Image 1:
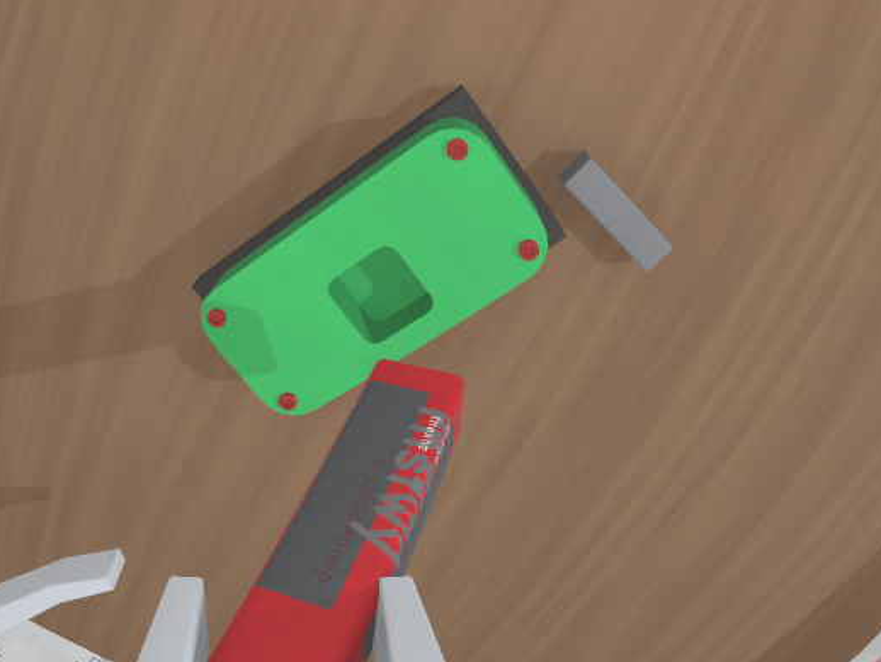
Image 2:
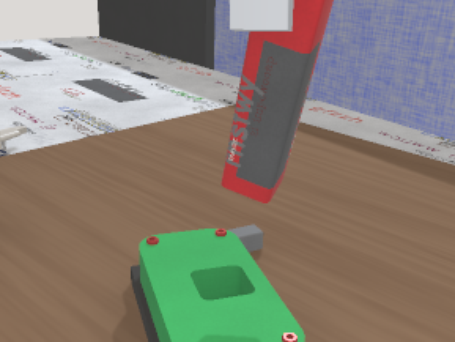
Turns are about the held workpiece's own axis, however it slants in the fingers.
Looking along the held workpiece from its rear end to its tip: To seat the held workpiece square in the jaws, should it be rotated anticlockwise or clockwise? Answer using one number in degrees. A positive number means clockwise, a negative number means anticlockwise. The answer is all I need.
4

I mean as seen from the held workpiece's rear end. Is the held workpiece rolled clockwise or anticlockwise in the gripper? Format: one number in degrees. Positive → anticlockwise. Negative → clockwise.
4

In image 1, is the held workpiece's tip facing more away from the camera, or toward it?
Away
